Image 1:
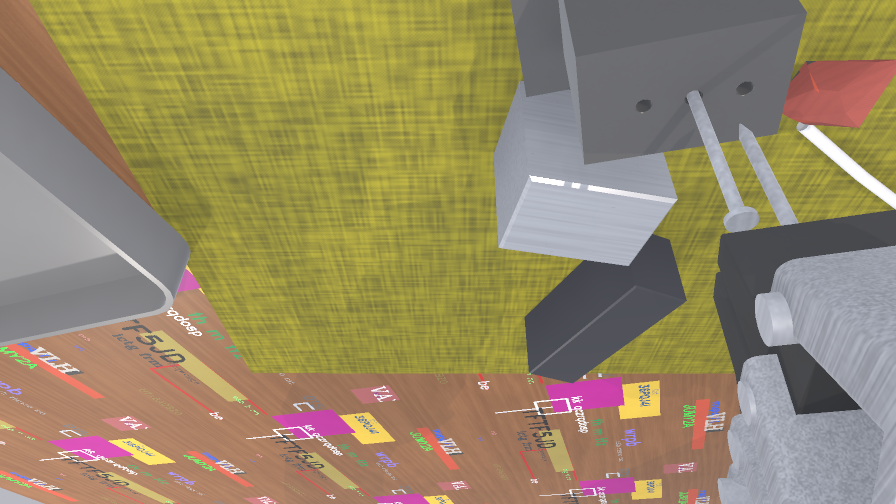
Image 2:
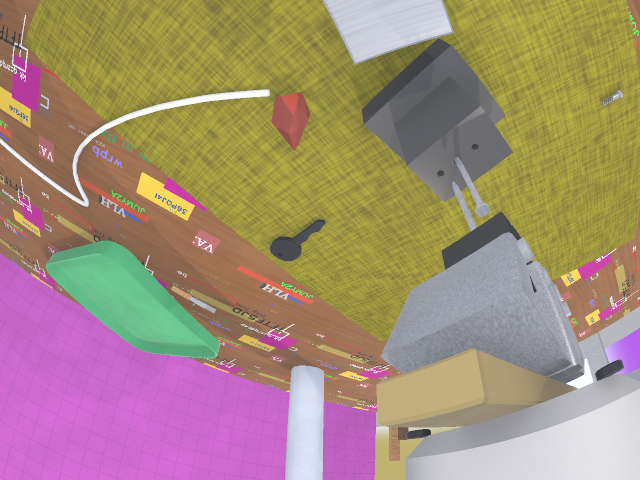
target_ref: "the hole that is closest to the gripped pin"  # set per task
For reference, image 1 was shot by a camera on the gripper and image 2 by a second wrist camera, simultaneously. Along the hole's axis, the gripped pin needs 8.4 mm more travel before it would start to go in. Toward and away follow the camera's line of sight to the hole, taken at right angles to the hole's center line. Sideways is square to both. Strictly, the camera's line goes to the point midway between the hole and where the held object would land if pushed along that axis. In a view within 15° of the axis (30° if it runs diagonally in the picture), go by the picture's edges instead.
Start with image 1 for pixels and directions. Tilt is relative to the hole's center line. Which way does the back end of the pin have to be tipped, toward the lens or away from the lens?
Away from the lens
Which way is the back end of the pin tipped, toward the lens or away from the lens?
Toward the lens
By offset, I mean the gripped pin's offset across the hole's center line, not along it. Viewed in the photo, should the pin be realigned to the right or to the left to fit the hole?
Right
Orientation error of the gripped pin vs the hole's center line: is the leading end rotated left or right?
Left
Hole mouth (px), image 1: (745, 88)
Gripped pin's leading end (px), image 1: (740, 124)
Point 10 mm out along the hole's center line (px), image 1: (763, 127)
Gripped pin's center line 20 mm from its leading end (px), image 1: (782, 210)
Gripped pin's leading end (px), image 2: (452, 181)
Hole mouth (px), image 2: (440, 173)
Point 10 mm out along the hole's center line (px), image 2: (447, 189)
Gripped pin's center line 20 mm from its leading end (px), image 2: (470, 222)
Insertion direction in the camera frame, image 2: [0.07, -0.71, 0.70]
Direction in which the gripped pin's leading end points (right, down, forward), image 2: [0.03, -0.74, 0.67]
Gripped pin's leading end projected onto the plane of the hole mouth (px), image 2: (447, 168)
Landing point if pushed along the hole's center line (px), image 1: (725, 92)
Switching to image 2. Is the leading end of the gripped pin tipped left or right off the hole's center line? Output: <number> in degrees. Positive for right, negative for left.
-1
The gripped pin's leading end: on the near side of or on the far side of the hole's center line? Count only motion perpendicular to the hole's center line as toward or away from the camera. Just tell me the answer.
Near side
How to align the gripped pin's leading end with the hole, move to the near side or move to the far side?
Far side
